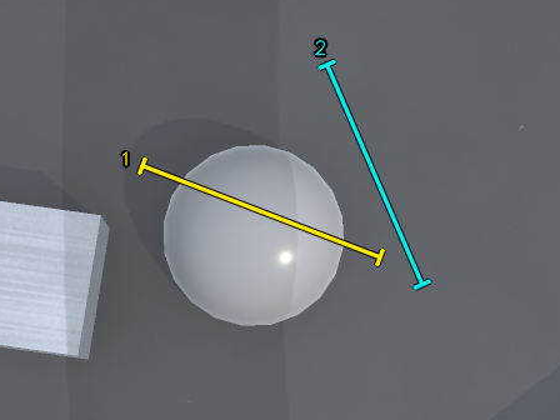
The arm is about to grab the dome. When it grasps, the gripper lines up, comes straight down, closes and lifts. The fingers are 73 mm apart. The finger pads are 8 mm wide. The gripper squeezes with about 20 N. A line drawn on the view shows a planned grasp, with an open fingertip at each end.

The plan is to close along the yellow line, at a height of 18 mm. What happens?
It slips out of the fingers as they lift.
